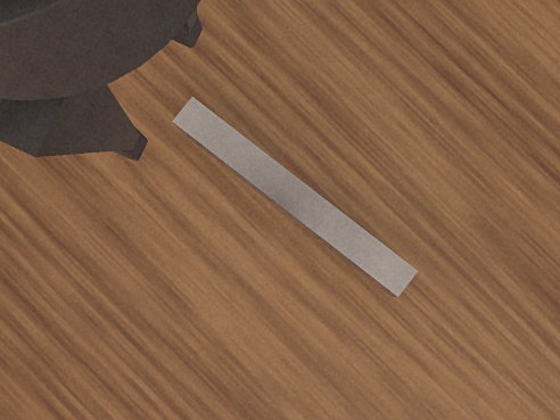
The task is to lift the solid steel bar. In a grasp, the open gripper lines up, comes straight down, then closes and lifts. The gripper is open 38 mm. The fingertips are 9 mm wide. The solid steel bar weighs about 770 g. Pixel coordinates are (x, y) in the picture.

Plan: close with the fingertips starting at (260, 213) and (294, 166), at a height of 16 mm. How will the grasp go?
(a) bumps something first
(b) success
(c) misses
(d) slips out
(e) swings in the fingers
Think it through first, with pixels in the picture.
Way in: clear.
The fingers overlap it by 10 mm from their tips.
Width at the pads: 20 mm
Once gripped, the pads press on it head-on.
Weight: about 770 g
Center of mass: (294, 198), 13 mm horizontally from the middle of where it's gripped
The pads can hold that.
Answer: b
